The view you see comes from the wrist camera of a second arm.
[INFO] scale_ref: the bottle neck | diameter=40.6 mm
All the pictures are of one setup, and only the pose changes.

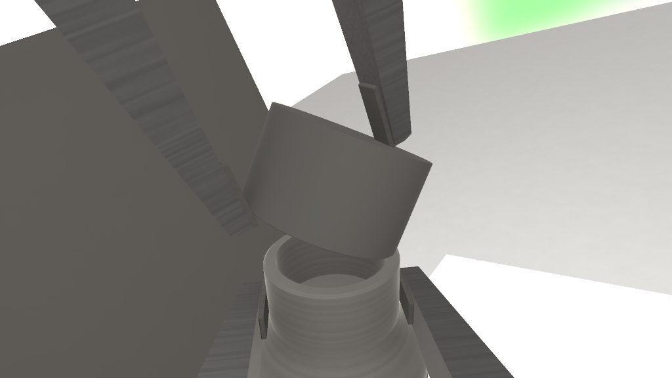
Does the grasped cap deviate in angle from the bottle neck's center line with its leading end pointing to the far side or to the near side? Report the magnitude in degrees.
Near side, 11 degrees
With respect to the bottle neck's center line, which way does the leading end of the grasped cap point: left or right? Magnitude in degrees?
Left, 24 degrees
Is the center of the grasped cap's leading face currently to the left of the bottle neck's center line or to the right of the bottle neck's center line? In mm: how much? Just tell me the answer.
Left, 2.9 mm
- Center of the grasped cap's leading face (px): (319, 220)
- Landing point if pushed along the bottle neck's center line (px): (321, 259)
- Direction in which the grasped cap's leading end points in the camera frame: [-0.35, 0.92, 0.18]

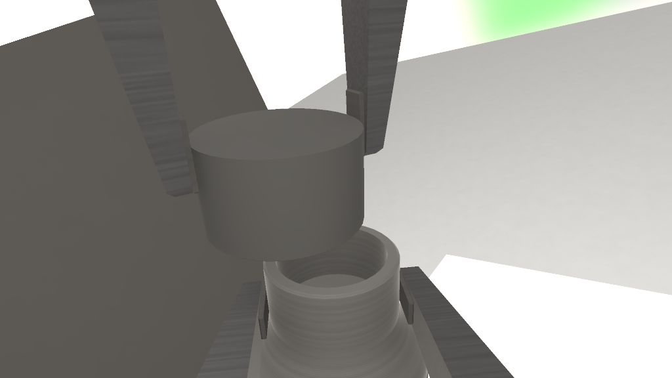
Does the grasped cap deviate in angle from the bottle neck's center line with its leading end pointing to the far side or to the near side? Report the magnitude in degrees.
Far side, 1 degree
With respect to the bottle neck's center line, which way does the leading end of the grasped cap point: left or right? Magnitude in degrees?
Left, 1 degree
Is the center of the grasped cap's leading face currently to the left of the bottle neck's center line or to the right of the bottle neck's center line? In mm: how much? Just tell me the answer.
Left, 12.5 mm
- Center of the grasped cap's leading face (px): (285, 216)
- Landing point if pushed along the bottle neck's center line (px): (289, 253)
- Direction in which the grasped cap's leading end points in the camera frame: [0.03, 0.91, 0.42]

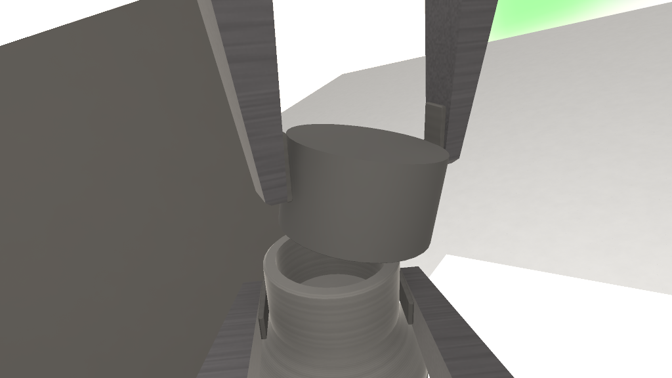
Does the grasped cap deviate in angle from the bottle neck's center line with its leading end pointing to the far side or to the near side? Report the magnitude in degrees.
Near side, 5 degrees
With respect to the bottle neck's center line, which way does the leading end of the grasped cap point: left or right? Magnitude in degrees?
Left, 10 degrees
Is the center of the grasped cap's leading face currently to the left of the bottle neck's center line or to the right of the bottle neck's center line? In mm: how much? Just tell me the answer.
Right, 7.3 mm
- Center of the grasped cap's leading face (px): (354, 226)
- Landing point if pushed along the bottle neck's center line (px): (354, 245)
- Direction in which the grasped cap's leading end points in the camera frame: [-0.12, 0.94, 0.32]

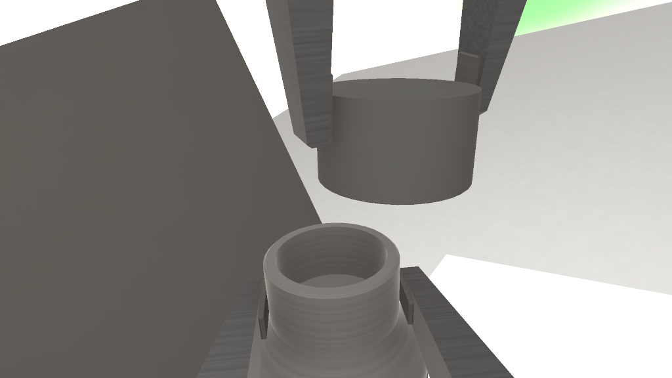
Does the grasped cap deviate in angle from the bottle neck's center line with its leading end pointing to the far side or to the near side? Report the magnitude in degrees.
Near side, 2 degrees
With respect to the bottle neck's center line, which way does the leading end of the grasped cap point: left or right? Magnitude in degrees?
Left, 2 degrees
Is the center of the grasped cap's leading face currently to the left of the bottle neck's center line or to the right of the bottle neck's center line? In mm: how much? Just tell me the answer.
Right, 19.1 mm
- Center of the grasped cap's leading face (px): (393, 175)
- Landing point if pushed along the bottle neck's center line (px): (392, 233)
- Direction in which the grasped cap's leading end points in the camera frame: [0.02, 0.93, 0.36]

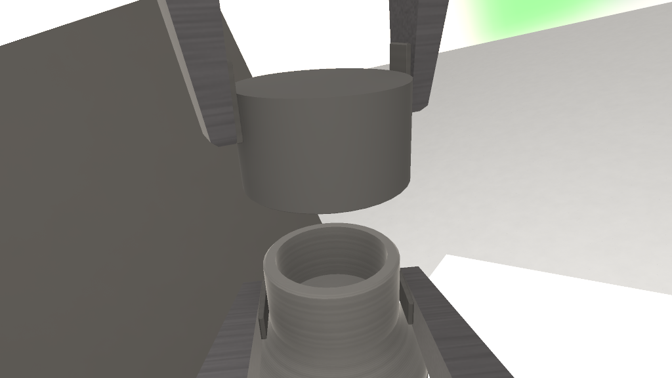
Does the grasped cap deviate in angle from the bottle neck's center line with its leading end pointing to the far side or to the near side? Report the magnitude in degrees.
0 degrees
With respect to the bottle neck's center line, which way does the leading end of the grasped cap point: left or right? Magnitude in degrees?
0 degrees
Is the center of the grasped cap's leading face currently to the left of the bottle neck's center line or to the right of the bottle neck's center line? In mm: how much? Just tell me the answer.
0.0 mm
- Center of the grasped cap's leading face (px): (326, 177)
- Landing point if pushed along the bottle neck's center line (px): (331, 253)
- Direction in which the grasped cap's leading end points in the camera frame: [0.05, 0.92, 0.39]
